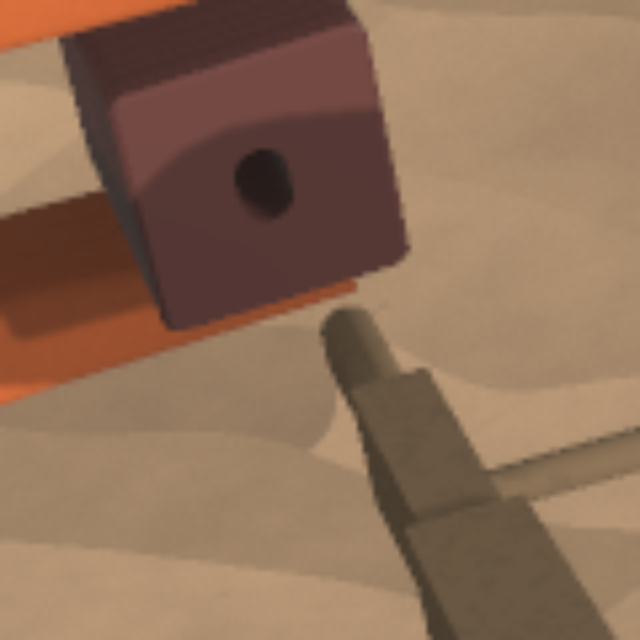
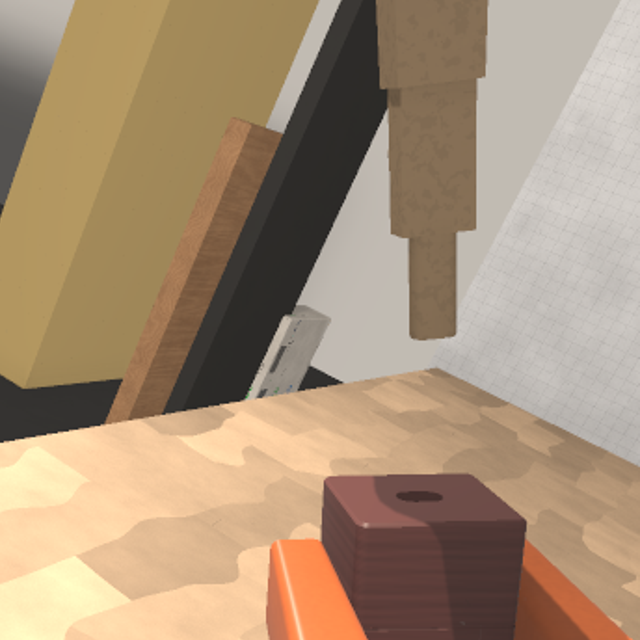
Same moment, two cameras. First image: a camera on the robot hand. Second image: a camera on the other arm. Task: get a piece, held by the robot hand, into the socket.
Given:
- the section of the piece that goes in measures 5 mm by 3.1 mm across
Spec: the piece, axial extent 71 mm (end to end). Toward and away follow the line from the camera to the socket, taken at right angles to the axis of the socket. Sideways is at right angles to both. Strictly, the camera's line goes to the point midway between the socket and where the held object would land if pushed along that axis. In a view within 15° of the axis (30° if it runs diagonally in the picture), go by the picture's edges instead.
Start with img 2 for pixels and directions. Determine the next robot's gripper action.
Swing the piece's tail end 5° right and 3° away from the camera, pivoting on its tip. Then slide it straight in.

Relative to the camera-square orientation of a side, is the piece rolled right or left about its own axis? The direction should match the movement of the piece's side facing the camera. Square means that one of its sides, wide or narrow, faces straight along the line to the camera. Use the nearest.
Right
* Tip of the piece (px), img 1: x=349, y=341
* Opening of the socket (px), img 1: x=264, y=185
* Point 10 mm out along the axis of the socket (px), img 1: x=306, y=264
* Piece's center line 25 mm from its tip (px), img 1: x=469, y=562
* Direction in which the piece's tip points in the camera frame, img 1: [-0.03, -0.48, 0.88]
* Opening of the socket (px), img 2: x=419, y=496
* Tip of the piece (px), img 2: x=433, y=336
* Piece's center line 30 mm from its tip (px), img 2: x=431, y=49
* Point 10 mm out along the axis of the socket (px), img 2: x=426, y=413
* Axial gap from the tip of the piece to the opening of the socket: 0.0189 m
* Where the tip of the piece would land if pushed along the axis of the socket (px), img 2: x=420, y=496
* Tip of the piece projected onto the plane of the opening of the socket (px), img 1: x=266, y=186
